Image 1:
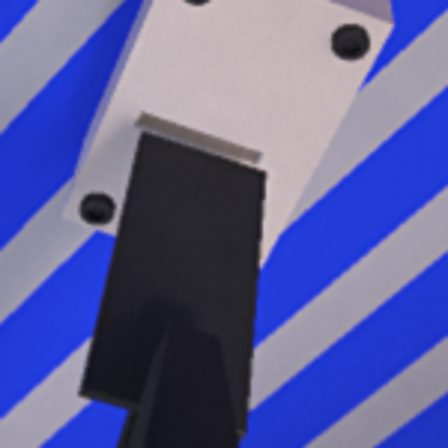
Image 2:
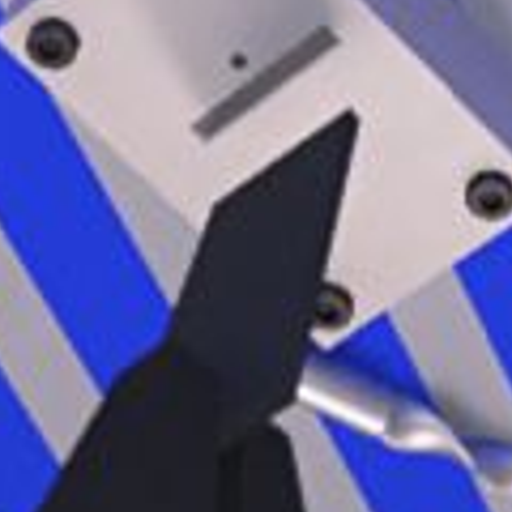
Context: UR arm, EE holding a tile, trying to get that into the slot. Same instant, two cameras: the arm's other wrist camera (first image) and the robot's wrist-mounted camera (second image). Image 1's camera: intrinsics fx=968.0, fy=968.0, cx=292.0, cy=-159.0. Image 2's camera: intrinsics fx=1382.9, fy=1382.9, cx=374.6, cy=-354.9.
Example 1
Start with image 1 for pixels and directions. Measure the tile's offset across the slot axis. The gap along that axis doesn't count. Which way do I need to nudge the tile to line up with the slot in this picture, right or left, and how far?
Left, 0.9 mm

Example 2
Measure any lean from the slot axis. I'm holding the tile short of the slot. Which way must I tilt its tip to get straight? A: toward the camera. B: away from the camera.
B

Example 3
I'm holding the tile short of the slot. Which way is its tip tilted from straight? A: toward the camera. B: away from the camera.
A

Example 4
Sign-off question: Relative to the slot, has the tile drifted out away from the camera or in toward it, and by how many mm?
In toward the camera, 5.1 mm

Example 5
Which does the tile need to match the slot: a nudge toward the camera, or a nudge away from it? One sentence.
It needs a nudge away from the camera.

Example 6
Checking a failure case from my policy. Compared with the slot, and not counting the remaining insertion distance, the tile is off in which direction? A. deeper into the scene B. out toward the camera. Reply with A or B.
B
